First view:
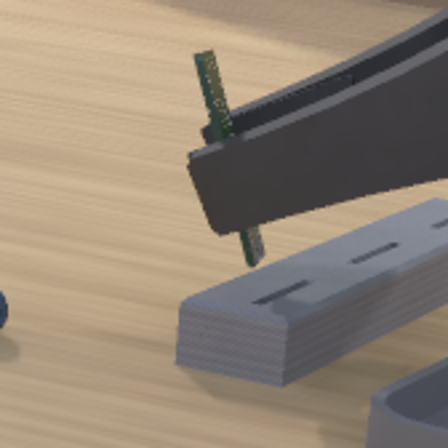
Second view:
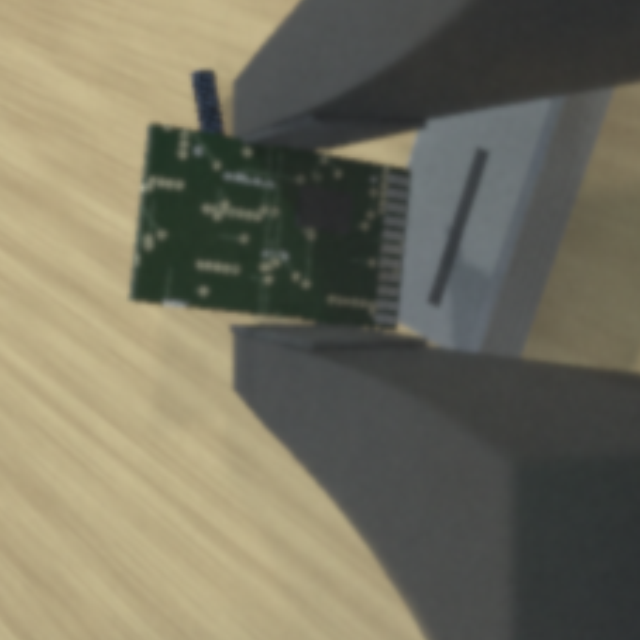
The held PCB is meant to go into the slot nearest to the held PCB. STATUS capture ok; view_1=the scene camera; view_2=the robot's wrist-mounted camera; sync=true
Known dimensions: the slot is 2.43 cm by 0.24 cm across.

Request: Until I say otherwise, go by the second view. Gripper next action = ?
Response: Swing the held PCB's tail end 7° toward the bottom of the picture and 20° nearer to the camera, pivoting on its leading end. Turn it 21° clockwise, as seen from its tail end. Move the held PCB 3.1 mm toward the top of the picture and 5.3 mm nearer to the camera. Then slide it straight in.
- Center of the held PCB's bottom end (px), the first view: (257, 261)
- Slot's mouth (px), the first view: (283, 292)
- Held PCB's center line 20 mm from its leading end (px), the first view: (230, 158)
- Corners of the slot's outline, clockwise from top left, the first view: (250, 302), (304, 279), (315, 282), (261, 305)
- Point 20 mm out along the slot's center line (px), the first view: (292, 189)
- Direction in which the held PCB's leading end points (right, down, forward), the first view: [0.24, 0.95, 0.19]
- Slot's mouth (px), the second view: (457, 229)
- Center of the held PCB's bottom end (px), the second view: (402, 249)
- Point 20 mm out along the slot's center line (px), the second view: (368, 226)
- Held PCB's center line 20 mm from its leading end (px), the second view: (278, 231)
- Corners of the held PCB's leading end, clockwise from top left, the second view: (406, 169), (412, 168), (397, 331), (391, 330)
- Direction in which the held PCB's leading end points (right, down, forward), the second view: [0.90, 0.12, 0.41]
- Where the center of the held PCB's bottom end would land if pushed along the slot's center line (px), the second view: (427, 249)
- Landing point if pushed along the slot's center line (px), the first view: (254, 293)
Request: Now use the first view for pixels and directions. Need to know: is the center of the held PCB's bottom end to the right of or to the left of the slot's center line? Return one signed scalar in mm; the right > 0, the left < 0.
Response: -5.4
